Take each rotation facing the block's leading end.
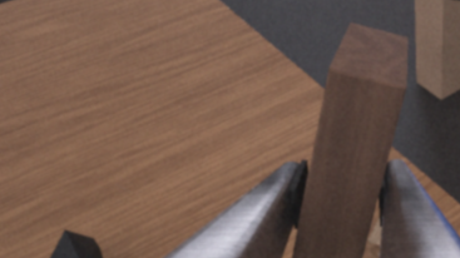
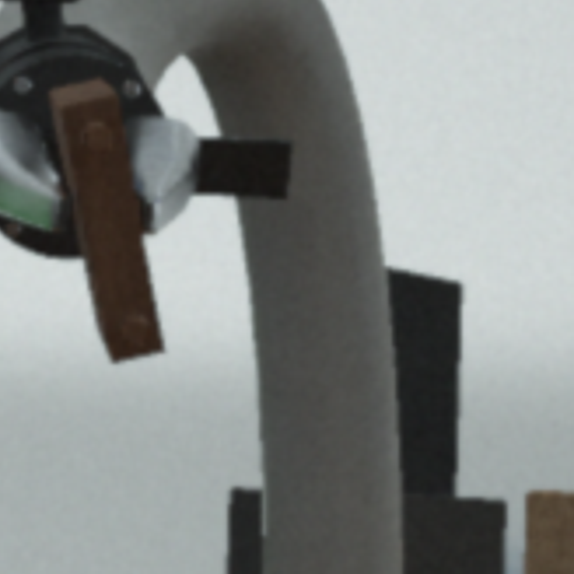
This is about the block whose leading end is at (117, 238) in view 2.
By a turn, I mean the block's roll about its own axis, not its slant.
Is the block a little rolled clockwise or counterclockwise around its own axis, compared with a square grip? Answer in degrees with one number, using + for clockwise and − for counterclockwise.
-15
